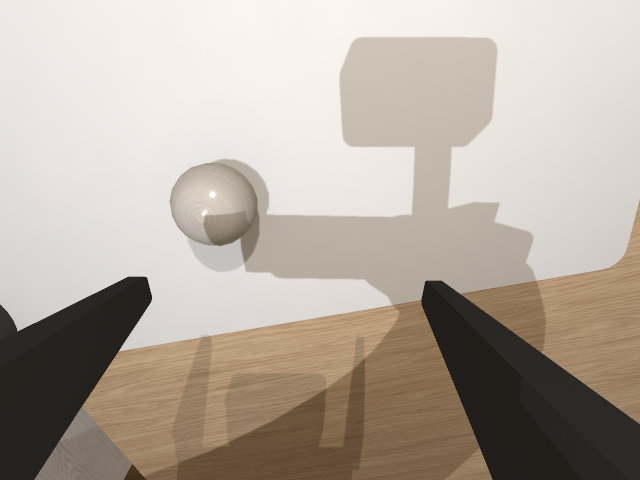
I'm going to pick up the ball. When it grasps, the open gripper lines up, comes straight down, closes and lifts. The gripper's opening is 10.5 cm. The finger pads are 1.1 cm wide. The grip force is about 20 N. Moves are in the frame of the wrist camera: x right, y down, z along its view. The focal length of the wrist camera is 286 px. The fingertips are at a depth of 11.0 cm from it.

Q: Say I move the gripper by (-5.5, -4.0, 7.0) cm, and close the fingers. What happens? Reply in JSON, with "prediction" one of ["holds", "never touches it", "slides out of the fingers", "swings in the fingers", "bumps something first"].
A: {"prediction": "holds"}

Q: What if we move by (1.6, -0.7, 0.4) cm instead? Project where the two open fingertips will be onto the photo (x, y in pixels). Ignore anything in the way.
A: (197, 269) and (458, 272)
